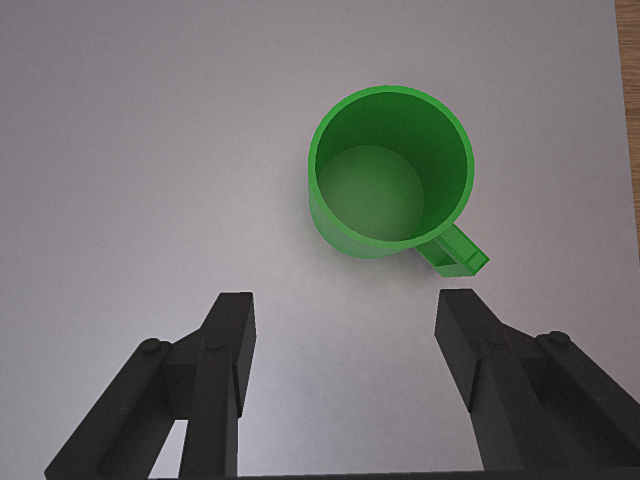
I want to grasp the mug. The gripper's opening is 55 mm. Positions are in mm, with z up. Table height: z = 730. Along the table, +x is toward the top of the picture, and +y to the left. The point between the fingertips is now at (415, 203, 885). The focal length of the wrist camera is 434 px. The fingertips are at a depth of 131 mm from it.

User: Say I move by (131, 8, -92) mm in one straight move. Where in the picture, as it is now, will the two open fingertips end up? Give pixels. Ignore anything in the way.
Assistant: (266, 58) and (367, 58)

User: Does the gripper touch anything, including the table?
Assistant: Yes.

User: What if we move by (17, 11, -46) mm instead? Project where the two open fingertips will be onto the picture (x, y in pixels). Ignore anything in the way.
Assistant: (243, 266) and (377, 264)

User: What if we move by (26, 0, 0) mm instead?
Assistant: (256, 229) and (434, 227)

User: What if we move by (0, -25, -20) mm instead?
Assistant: (333, 311) and (490, 309)

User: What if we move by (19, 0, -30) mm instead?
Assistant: (266, 259) and (413, 257)
